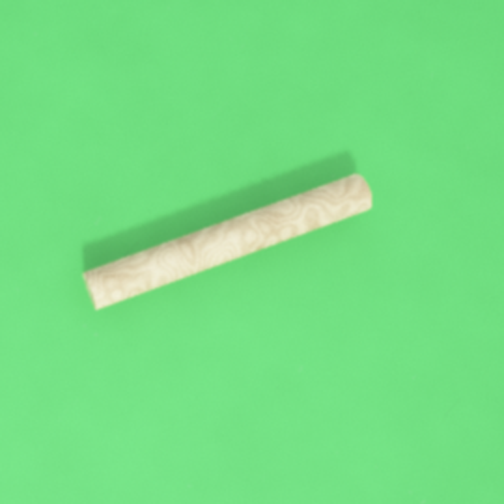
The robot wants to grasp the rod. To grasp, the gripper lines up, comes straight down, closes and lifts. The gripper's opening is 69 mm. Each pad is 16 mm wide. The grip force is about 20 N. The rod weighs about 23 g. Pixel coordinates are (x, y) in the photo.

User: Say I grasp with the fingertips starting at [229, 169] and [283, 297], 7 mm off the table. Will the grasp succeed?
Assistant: Yes.
